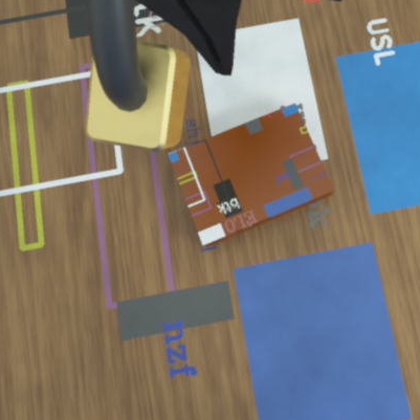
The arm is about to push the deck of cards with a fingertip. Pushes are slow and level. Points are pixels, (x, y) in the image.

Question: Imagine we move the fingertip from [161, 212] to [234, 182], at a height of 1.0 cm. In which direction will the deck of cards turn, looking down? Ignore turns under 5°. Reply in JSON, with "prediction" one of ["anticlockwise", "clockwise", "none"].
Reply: {"prediction": "none"}
